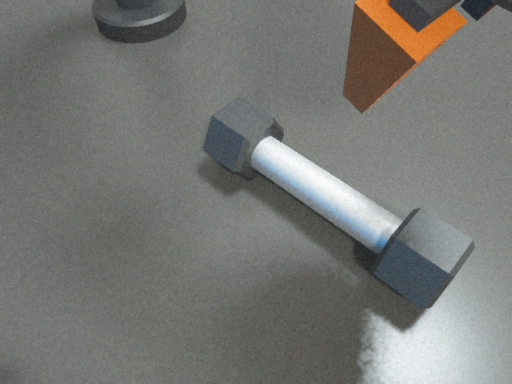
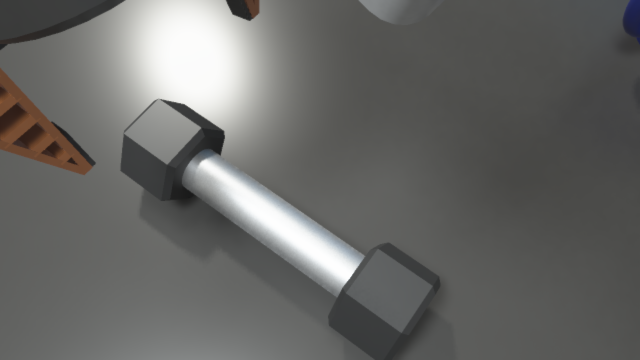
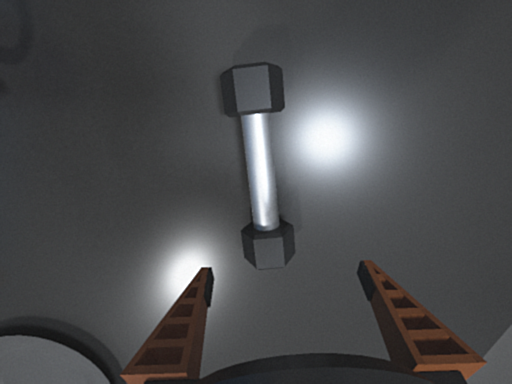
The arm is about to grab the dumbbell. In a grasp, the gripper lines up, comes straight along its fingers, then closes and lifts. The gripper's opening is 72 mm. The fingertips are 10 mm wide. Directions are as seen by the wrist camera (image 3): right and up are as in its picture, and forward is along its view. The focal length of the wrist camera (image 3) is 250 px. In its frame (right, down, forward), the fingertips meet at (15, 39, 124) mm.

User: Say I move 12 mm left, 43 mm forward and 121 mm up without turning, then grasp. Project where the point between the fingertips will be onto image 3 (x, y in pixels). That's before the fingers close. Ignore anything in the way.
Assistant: (259, 69)

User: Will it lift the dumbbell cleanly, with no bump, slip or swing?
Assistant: No.

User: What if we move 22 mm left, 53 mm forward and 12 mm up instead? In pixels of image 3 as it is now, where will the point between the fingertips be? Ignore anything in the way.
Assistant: (246, 230)

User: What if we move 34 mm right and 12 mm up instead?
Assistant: (352, 246)

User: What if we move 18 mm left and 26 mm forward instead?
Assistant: (250, 256)

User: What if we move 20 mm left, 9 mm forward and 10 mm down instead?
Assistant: (245, 282)

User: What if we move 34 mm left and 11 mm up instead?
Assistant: (216, 248)

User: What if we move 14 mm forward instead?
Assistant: (282, 261)

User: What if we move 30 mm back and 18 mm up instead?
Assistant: (294, 247)

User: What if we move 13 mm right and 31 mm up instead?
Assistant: (312, 208)
